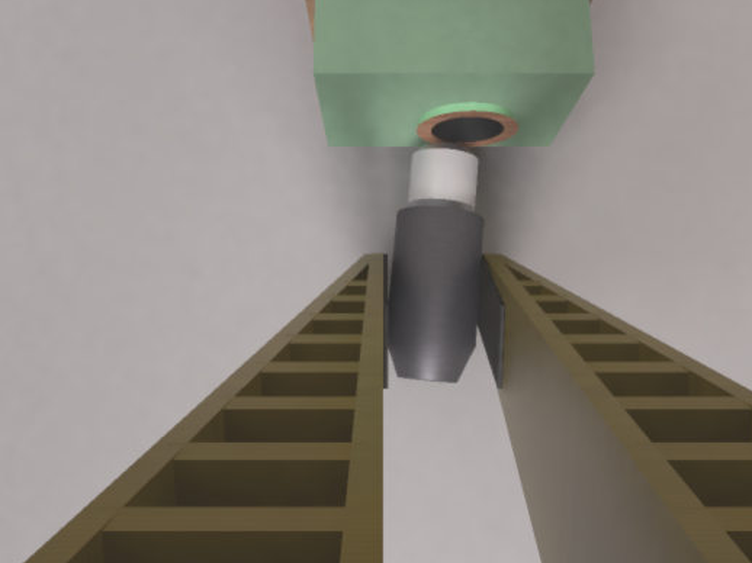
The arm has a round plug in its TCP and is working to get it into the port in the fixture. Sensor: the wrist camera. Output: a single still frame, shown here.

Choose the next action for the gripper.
Swing the round plug's rear end 6° to the right, pivoting on its tip. Move the round plug 4.3 mm to the right and 9.0 mm toward the viewer. Then guide it straight in.
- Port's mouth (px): (467, 130)
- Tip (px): (445, 149)
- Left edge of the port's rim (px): (430, 131)
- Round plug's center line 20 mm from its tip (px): (437, 246)
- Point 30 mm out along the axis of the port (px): (472, 286)
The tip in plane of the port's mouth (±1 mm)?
Yes
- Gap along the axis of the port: 0.6 mm
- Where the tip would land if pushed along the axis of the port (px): (445, 146)
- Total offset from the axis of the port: 10.0 mm
